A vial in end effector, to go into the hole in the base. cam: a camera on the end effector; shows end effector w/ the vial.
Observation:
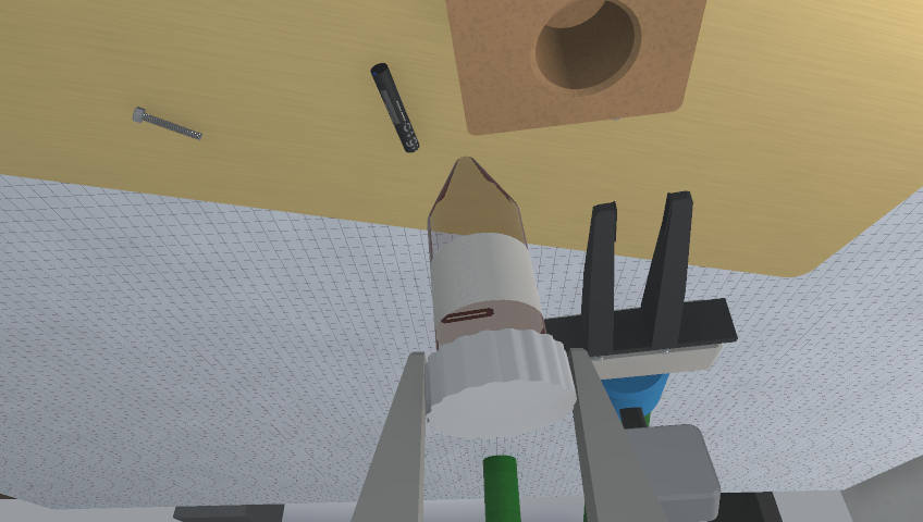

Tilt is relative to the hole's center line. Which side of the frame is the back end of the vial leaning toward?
Right
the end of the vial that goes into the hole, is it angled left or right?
left
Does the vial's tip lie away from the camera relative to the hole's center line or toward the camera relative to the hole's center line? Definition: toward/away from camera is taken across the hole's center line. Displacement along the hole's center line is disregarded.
away
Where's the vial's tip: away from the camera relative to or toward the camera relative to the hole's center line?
away
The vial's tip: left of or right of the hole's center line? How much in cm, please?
3.8 cm left
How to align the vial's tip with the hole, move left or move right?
right
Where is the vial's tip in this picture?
(465, 164)
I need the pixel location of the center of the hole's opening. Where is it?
(585, 50)
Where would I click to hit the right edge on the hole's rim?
(635, 41)
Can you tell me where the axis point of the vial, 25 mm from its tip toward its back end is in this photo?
(474, 225)
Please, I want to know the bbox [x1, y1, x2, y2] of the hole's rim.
[536, 2, 635, 92]
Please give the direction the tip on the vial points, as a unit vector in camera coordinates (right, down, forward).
[-0.09, -0.79, 0.60]
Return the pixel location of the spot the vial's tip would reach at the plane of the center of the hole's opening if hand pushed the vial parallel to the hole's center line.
(464, 139)
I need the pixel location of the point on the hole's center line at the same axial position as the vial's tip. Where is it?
(591, 75)
